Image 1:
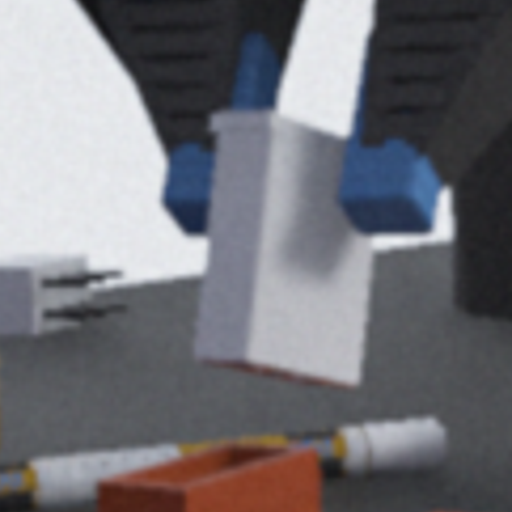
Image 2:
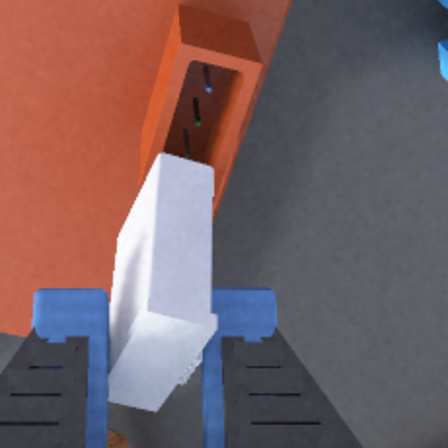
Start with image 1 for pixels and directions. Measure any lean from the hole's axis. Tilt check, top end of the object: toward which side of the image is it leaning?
Right
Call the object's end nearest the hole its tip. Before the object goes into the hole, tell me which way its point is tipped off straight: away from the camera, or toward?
Toward
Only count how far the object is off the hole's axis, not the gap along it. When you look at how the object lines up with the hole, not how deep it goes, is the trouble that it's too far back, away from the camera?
Yes
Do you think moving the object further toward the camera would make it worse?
No
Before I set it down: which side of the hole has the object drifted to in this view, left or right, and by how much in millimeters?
Right, 8.4 millimeters
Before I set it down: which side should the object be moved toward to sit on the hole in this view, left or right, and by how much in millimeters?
Left, 8.4 millimeters
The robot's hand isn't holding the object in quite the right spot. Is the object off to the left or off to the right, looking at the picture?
It's off to the right.
